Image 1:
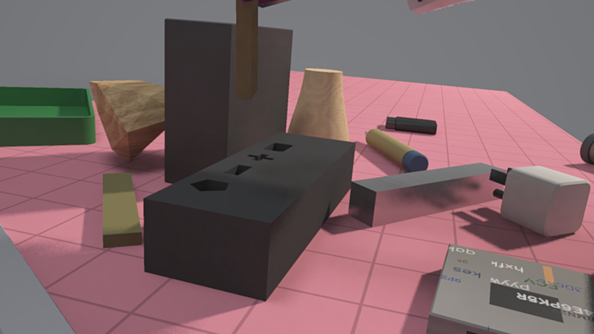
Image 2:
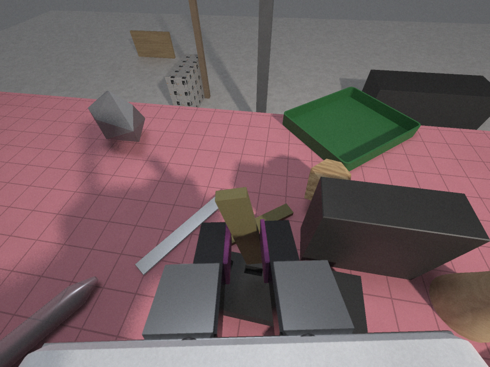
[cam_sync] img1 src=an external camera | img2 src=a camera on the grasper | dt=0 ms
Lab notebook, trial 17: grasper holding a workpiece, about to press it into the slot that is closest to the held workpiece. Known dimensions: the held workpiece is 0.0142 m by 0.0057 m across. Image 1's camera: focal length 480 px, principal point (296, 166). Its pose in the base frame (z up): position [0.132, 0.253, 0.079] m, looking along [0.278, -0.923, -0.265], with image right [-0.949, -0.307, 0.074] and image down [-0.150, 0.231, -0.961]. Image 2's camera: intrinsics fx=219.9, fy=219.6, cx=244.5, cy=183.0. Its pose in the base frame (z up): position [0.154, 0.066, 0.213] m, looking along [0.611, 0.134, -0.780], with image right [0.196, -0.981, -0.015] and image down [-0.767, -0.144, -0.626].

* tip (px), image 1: (247, 94)
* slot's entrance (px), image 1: (238, 169)
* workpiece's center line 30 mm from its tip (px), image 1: (247, 18)
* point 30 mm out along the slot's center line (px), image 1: (241, 98)
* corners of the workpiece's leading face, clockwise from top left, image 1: (244, 89), (257, 90), (251, 99), (236, 98)
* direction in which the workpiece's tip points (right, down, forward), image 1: [-0.04, 0.91, 0.42]
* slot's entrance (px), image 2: (253, 270)
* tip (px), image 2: (256, 259)
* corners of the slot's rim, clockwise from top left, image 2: (245, 265), (263, 268), (261, 276), (243, 272)
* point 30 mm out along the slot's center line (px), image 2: (254, 257)
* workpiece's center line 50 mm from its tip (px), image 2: (243, 227)
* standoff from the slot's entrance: 31.8 mm
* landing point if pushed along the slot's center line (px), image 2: (255, 273)
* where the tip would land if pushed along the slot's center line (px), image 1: (243, 169)

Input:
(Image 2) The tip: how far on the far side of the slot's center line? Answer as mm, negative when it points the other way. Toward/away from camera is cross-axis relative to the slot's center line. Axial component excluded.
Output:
-2.0

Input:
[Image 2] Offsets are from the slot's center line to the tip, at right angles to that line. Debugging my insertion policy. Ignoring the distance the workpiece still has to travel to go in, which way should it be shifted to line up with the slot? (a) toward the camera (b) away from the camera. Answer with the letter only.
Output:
b

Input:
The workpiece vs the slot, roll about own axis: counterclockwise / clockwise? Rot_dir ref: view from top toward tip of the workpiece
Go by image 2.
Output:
counterclockwise

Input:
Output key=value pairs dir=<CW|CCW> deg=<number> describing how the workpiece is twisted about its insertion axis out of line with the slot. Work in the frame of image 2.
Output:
dir=CCW deg=12.6

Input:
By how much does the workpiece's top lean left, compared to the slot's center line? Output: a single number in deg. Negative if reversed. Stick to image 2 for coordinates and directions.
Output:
9.4

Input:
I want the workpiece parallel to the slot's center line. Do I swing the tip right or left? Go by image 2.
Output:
left
